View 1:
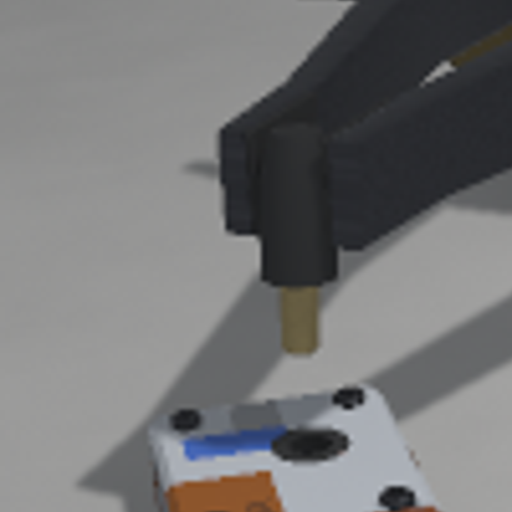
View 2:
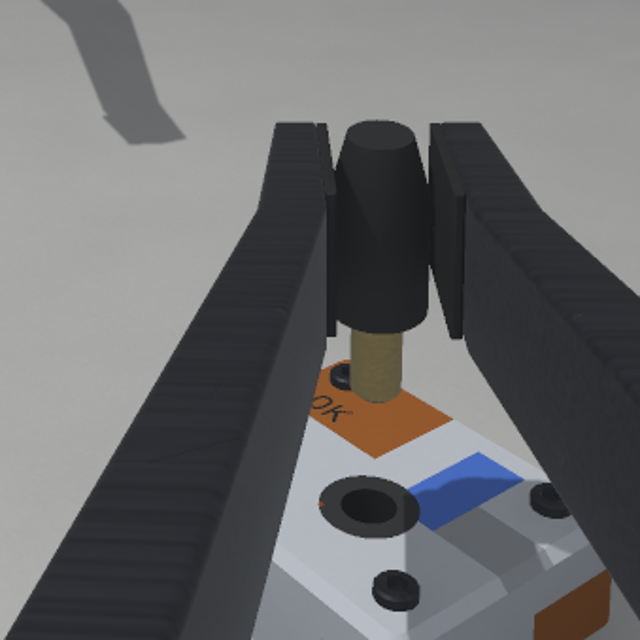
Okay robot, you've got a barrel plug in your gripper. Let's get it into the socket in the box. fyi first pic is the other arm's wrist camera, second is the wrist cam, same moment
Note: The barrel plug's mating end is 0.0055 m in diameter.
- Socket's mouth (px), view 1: (310, 444)
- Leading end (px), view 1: (300, 351)
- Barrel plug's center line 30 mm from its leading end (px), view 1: (297, 139)
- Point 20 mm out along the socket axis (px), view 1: (301, 315)
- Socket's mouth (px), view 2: (368, 506)
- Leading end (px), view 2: (375, 392)
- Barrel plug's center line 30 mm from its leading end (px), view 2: (380, 144)
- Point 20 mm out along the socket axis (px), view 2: (370, 345)
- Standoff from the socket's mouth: 14 mm
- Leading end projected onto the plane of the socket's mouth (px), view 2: (374, 507)
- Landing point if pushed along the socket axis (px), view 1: (307, 443)

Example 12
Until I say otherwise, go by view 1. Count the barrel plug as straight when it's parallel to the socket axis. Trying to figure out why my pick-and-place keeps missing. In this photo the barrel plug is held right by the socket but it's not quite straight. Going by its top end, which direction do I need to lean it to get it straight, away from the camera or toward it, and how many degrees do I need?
Toward the camera, 4°

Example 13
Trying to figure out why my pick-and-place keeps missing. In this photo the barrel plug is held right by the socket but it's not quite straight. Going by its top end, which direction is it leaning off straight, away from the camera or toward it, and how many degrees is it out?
Away from the camera, 4°

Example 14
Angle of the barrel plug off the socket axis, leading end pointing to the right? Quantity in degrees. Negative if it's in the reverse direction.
-3

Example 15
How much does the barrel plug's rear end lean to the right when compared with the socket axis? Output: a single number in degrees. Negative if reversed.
3

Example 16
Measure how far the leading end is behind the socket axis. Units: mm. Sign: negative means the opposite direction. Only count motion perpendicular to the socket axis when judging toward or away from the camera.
0

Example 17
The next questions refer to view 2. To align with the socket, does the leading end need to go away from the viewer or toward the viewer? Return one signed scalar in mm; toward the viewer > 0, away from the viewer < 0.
0
